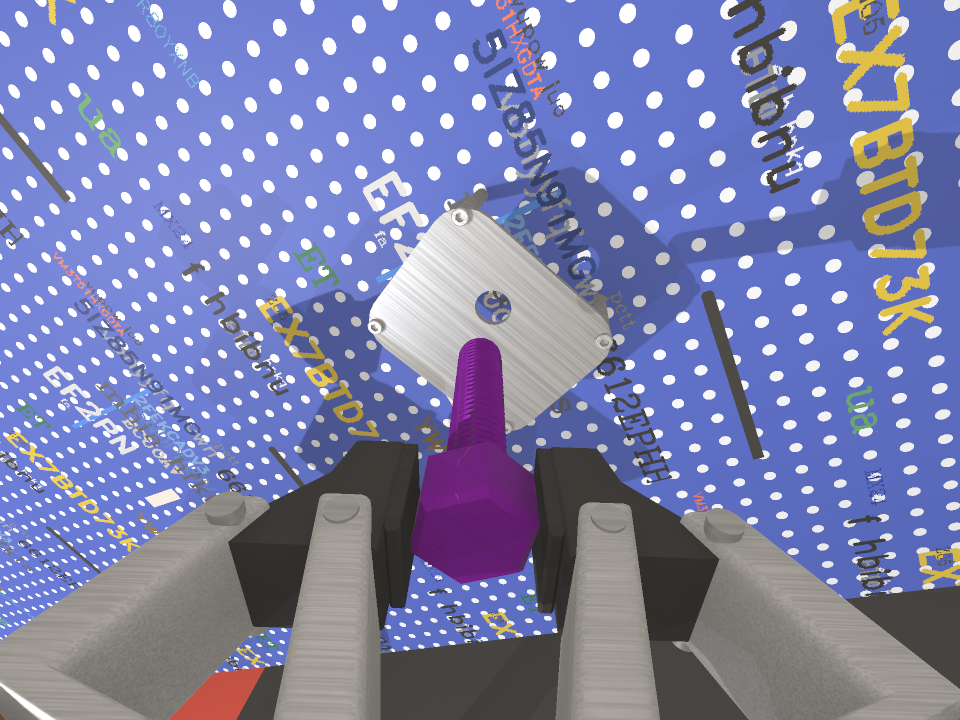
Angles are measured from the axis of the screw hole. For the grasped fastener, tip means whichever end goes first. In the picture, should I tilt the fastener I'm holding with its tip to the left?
No
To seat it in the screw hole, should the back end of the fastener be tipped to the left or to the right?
left
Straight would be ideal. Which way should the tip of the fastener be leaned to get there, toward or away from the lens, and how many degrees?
Toward the lens, 6°
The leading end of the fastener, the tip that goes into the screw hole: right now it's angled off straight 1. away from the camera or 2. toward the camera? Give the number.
1
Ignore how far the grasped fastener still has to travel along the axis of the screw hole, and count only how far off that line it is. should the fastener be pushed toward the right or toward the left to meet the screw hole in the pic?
toward the left
